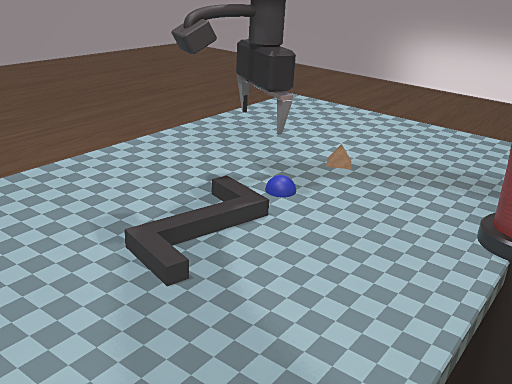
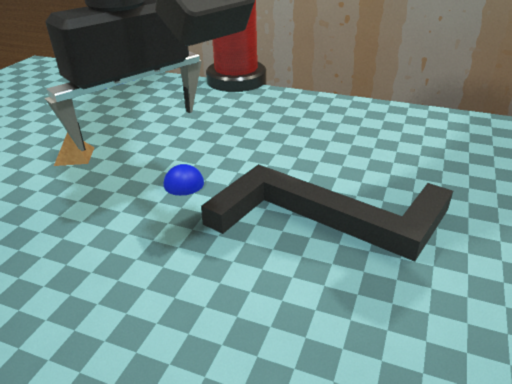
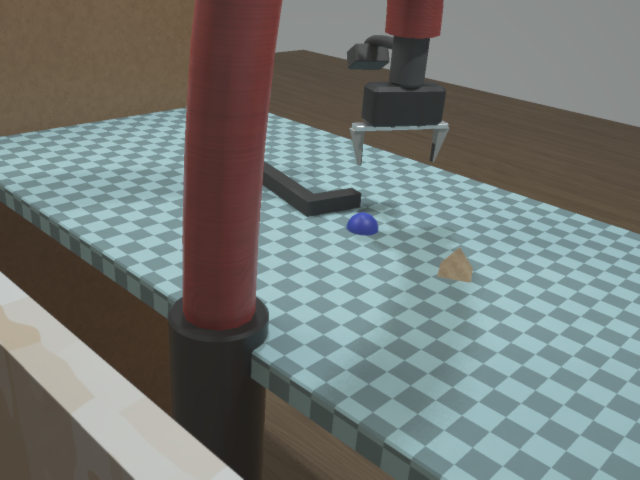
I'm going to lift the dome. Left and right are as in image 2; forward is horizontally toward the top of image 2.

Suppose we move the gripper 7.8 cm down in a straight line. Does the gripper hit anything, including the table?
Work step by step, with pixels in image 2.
Path of the gripper's tip: [139, 129] to [153, 205]
Height above the table: 8.0 cm to 0.2 cm
After 6.4 cm, a finger hits the dome at [193, 172].
Answer: Yes
